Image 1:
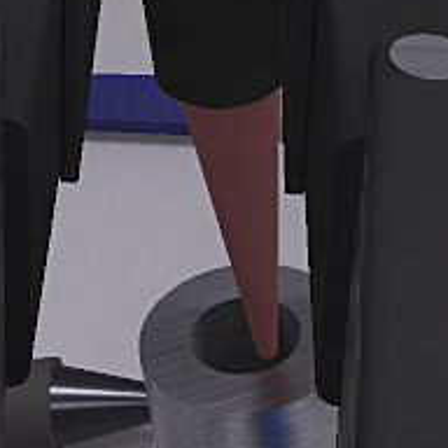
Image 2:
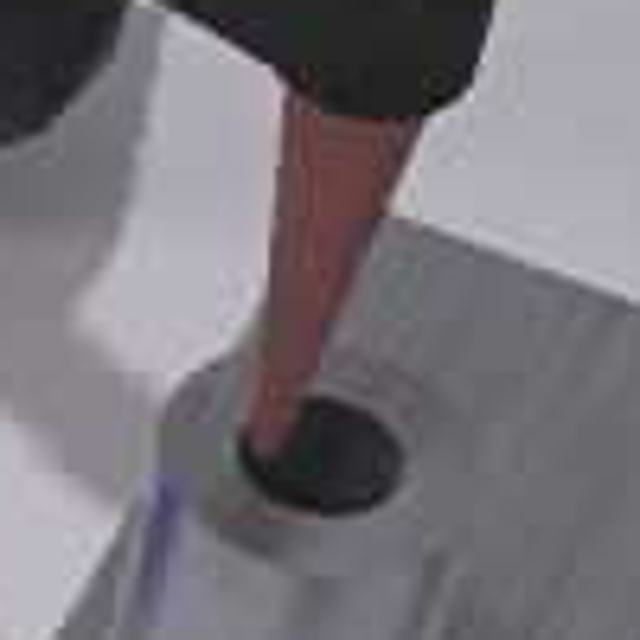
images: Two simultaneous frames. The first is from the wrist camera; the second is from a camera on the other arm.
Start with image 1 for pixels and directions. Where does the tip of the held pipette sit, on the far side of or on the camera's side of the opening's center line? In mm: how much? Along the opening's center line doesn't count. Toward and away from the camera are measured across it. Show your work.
Image 1: tip at (267, 351), opening at (245, 334)
Image 2: tip at (266, 447), opening at (320, 455)
Let g be the gap along the axis, d the offset away from image 1's camera, and s the offset to the right in image 1
s ≈ 1.9 mm
In image 1 it looks -1.8 mm out along the axis: 0.75 g + 0.66 d = -1.8
In image 2 it looks -0.3 mm out along the axis: 0.72 g - 0.28 d - 0.63 s = -0.3
Solving: g = 0.1 mm, d = -2.9 mm
Answer: 2.9 mm to the camera's side
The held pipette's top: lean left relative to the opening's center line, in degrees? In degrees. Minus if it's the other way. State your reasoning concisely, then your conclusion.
Tip at (267, 351)
30 mm back along its center line: (229, 90)
If it were straight, that would be at (229, 90)
The difference has a component of 0.0 px left
At about 11.38 px/mm, that's 0.0 / 11.38 = 0.0 mm
Its top leans asin(0.0 / 30) = 0° that way
Answer: 0
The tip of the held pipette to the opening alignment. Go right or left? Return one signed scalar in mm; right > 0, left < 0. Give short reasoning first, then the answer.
Tip at (267, 351), opening at (245, 334)
Gap along the axis ≈ 0.2 mm
Pushed straight in, it lands at (267, 352)
Its miss has a component of 19.6 px right
Scale that way ≈ 10.45 px/mm
Offset = 19.6 / 10.45 = 1.9 mm
Answer: -1.9
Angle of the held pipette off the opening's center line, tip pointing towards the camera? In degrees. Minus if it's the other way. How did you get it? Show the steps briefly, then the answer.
If it were straight, the held pipette would be seen about 48° from end-on
It's seen about 48° from end-on
Its top leans 48 - 48 = 0°
Answer: 0
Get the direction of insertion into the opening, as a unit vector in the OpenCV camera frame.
[0.15, 0.89, 0.43]
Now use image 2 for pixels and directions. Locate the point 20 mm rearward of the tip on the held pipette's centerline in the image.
(327, 212)
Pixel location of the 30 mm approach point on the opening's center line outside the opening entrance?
(419, 93)
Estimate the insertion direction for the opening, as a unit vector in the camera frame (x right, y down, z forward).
[-0.03, 0.60, 0.80]
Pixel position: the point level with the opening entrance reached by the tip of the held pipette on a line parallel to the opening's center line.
(265, 448)
